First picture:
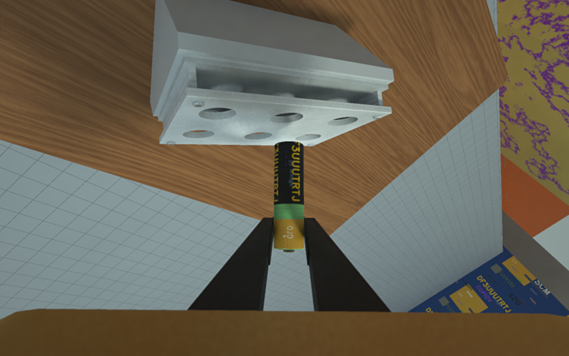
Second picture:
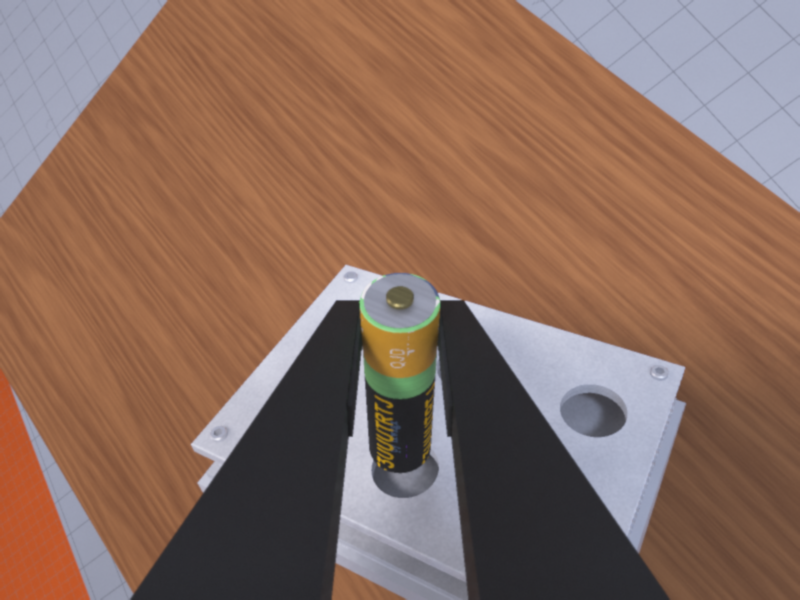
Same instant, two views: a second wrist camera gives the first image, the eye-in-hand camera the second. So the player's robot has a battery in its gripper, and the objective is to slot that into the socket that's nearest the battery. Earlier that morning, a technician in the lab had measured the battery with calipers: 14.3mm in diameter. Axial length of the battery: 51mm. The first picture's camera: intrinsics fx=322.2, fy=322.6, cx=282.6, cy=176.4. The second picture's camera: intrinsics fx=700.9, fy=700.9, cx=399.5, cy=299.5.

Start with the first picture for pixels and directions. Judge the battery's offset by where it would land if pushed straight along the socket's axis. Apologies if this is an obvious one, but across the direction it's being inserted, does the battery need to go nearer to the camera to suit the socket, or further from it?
further
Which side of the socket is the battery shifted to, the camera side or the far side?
The camera side, 4 mm.
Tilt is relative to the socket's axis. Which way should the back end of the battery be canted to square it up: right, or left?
It should be canted right.
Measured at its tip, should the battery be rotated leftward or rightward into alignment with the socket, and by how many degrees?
Leftward, 6°
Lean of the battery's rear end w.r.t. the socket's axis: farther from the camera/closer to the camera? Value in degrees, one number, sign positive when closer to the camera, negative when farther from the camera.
4
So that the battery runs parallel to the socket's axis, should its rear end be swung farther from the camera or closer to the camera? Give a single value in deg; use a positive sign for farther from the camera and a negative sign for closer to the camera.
4
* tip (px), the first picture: (289, 144)
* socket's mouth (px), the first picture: (286, 118)
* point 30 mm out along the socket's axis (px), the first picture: (292, 176)
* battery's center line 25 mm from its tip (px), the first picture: (288, 195)
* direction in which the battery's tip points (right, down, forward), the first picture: [0.01, -0.98, 0.18]
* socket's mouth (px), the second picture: (405, 467)
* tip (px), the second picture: (400, 446)
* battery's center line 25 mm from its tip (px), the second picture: (400, 382)
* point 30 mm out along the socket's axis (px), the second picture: (391, 391)
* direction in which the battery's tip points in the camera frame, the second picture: [0.00, 0.67, 0.74]
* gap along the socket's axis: 15 mm
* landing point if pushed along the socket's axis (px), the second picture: (406, 480)
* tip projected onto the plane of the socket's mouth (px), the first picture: (286, 116)
